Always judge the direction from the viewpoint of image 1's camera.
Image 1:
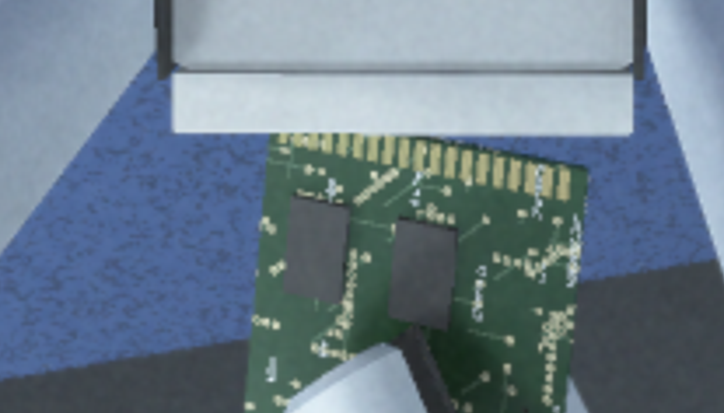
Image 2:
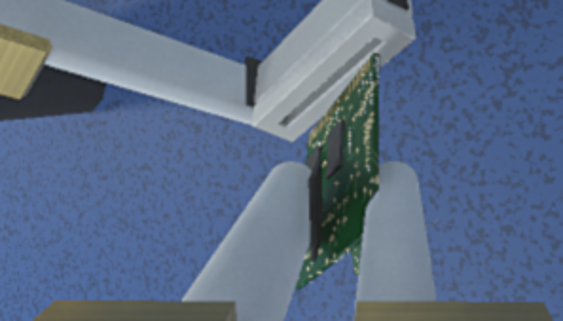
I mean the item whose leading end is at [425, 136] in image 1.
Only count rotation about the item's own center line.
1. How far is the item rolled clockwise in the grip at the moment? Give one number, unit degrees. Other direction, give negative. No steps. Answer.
-28
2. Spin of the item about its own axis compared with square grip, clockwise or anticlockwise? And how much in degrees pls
Anticlockwise, 28°
